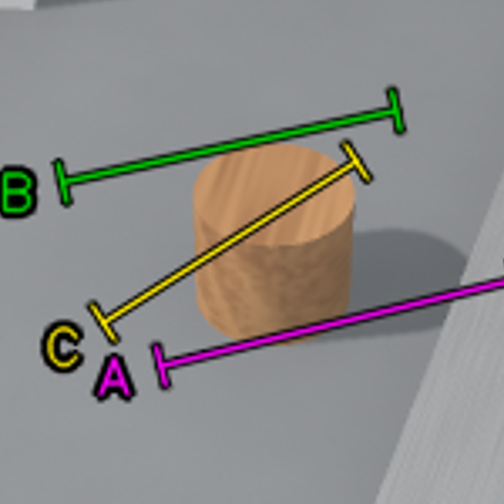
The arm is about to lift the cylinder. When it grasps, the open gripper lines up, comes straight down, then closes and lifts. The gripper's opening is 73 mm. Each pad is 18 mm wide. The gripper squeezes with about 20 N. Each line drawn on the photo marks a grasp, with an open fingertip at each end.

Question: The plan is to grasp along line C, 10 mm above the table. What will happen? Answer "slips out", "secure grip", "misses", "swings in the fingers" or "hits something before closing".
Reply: secure grip
